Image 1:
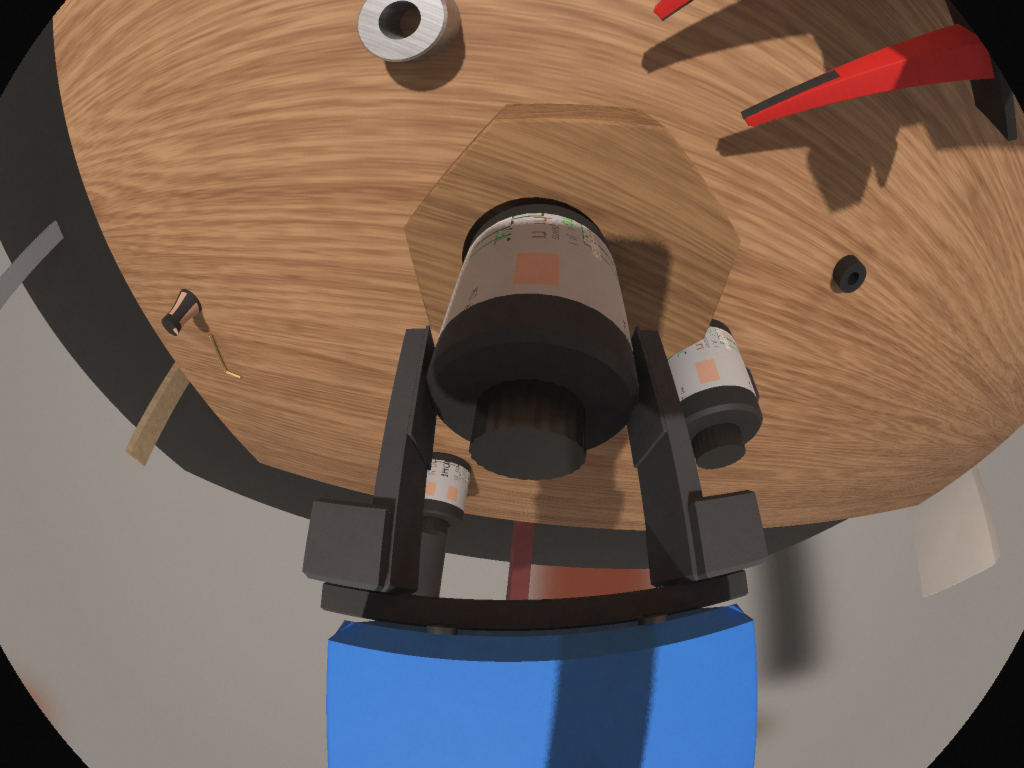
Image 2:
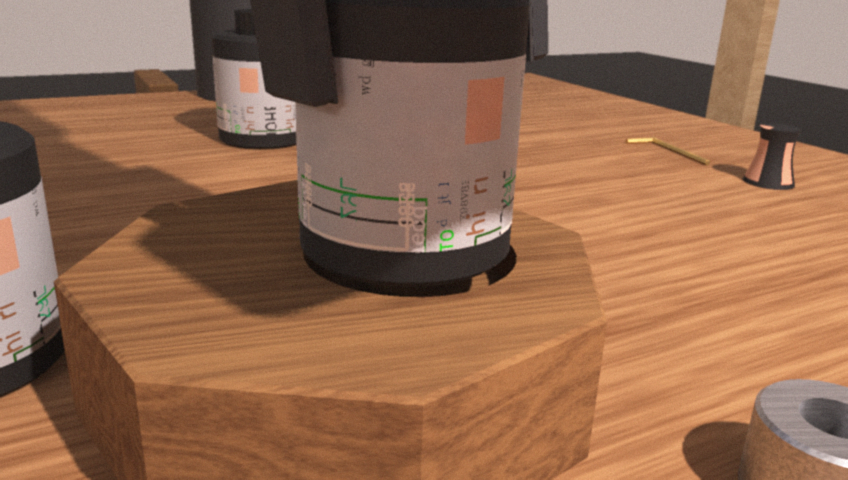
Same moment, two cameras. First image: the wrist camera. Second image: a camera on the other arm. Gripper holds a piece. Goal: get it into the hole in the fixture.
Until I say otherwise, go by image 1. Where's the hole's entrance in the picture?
(535, 265)
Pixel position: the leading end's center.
(540, 268)
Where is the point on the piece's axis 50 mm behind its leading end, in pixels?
(533, 377)
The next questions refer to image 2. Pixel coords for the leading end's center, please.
(405, 245)
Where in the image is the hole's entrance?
(410, 250)
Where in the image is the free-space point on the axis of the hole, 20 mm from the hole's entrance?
(412, 174)
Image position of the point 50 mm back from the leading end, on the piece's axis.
(410, 40)
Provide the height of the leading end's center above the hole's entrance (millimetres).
1.6 mm
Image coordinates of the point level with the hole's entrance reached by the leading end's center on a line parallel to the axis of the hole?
(405, 251)
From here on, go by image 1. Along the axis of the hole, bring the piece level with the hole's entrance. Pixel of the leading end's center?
(540, 265)
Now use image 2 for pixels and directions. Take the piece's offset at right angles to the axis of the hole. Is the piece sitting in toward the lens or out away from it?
in
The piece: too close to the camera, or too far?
Too close
